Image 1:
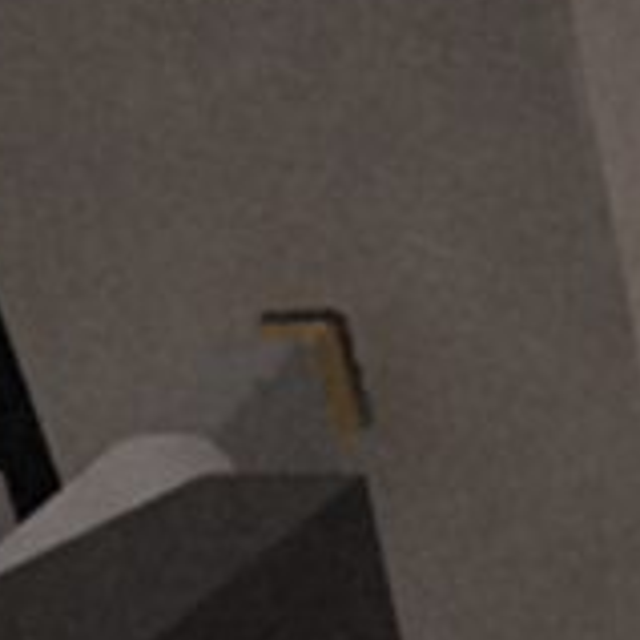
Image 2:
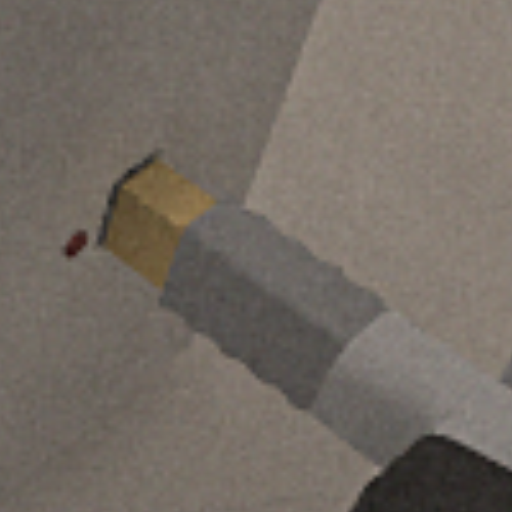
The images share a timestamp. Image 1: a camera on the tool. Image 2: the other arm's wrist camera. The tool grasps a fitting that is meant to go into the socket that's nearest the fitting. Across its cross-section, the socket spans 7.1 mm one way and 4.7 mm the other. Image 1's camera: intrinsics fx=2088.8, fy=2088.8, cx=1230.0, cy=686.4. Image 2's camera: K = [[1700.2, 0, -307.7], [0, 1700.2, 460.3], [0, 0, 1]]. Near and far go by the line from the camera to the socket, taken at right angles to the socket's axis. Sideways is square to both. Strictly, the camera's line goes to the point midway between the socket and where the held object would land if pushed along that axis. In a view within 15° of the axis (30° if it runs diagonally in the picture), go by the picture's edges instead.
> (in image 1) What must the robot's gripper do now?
It's lined up and straight, so slide it straight in.
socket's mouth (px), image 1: (316, 374)
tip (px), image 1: (315, 373)
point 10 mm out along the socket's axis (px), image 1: (248, 444)
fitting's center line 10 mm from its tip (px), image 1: (246, 444)
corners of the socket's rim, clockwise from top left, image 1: (257, 316), (341, 311), (373, 430), (292, 434)
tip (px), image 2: (129, 203)
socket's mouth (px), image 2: (127, 203)
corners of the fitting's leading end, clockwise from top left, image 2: (120, 185), (158, 157), (138, 220), (102, 248)
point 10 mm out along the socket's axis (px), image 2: (245, 288)
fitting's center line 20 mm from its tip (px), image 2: (375, 381)
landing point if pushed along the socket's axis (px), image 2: (128, 202)
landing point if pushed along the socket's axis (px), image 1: (316, 372)
